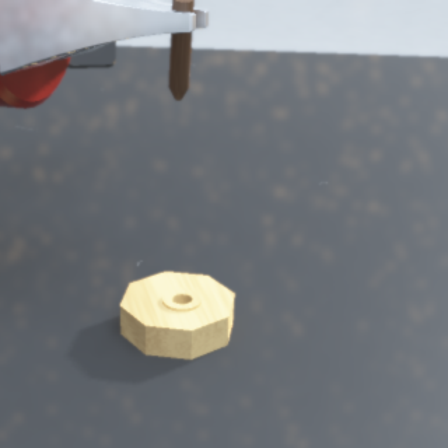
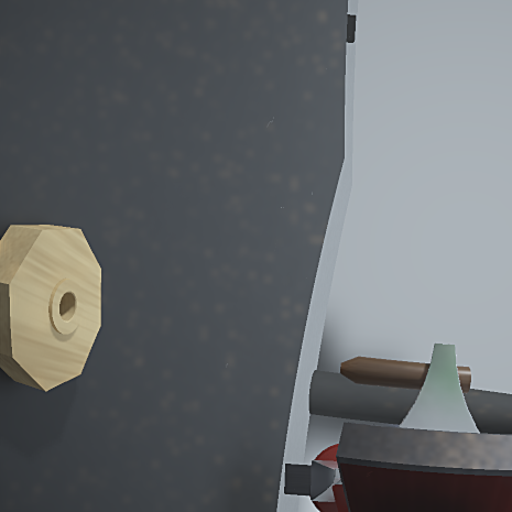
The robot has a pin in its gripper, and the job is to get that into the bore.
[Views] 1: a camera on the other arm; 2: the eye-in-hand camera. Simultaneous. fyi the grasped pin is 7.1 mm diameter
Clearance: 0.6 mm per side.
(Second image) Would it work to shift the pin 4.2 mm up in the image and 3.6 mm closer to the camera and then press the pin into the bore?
No. Tilt the pin's back end 7° closer to the camera, pivoting on its tip. Then make that move, and guide it straight in.
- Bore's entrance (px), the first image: (181, 298)
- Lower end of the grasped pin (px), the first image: (178, 99)
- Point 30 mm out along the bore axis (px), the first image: (183, 230)
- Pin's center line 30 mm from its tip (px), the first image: (182, 8)
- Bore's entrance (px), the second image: (68, 306)
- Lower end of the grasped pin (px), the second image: (340, 368)
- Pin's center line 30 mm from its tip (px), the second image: (456, 379)
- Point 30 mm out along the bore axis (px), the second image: (153, 323)
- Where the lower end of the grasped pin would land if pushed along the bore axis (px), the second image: (73, 322)
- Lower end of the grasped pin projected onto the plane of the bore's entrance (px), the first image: (174, 304)
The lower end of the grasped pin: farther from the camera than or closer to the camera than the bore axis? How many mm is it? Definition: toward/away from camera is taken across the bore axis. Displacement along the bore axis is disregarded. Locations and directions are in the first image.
Closer, 4.8 mm
